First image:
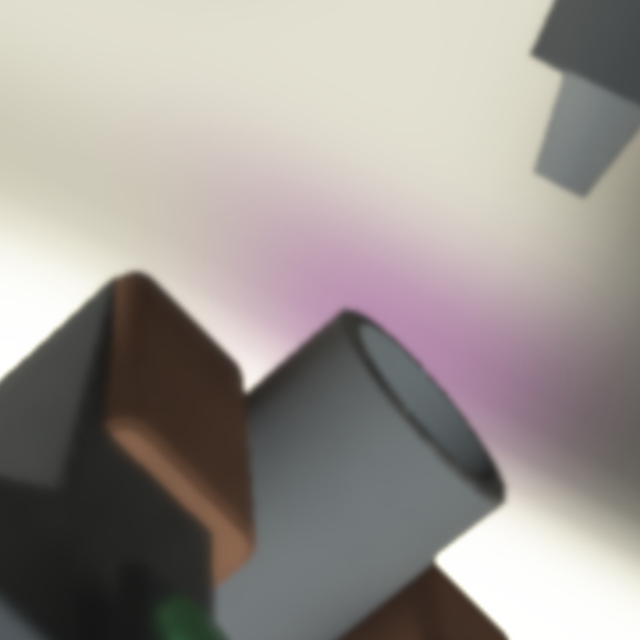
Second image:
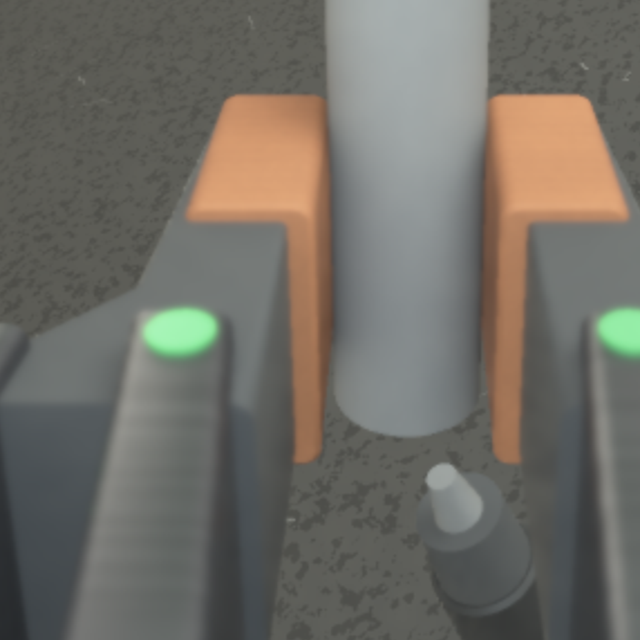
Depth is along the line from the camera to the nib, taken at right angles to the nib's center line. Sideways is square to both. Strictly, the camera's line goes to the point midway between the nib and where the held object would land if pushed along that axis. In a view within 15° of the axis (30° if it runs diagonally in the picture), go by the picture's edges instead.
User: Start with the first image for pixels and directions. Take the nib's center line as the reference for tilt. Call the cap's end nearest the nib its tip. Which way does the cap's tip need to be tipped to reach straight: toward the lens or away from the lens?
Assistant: Away from the lens, by 3.4°.

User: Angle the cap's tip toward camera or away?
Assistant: away

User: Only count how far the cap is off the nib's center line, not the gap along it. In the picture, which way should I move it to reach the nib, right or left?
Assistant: right

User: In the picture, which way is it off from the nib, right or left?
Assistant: left

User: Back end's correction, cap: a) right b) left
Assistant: a

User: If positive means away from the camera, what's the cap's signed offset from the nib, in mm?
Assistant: -1.6 mm

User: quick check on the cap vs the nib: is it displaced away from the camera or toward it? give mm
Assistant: toward the camera, 1.6 mm
